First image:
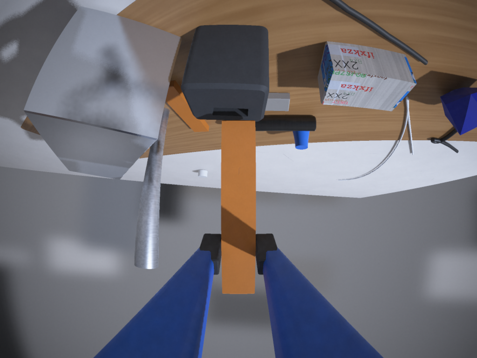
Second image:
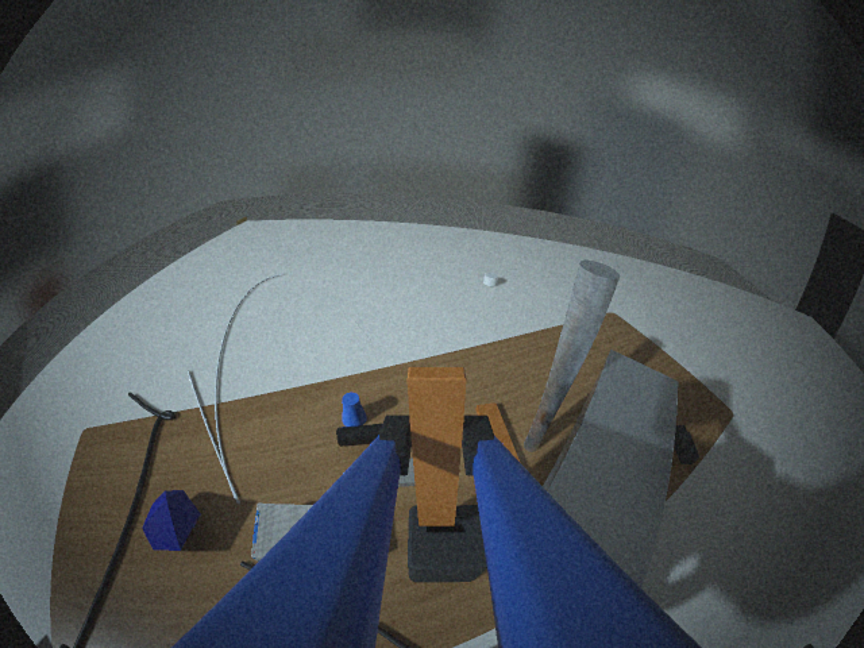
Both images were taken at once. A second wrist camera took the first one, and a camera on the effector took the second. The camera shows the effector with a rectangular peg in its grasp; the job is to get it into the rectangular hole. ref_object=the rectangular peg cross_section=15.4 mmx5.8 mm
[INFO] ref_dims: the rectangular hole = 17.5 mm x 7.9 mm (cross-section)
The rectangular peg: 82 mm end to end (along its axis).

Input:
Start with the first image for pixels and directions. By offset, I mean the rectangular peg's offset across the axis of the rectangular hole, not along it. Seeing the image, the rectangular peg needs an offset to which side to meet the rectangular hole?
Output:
The left
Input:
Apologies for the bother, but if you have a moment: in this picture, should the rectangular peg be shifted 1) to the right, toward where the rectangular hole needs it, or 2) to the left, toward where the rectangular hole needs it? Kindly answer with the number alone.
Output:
2
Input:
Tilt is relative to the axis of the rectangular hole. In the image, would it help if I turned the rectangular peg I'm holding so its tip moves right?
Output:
Yes
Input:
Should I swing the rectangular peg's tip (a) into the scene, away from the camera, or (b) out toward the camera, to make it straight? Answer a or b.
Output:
a
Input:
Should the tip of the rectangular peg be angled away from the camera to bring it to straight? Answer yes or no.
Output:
yes
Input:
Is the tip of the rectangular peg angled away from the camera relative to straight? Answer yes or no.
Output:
no
